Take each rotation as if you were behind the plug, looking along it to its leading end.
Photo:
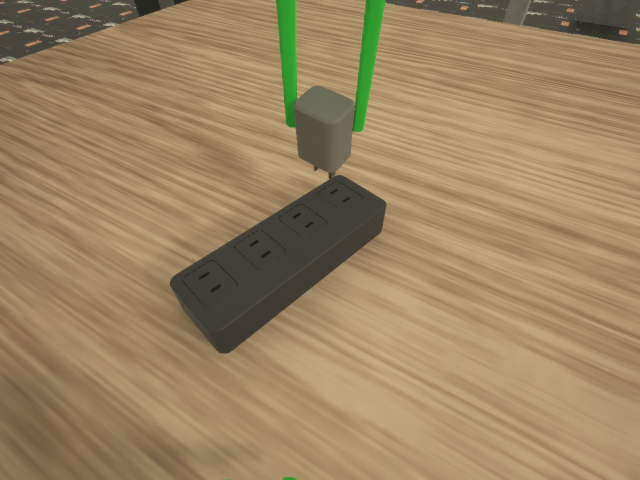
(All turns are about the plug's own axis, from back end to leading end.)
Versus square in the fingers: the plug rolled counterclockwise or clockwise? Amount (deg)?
Clockwise, 31°
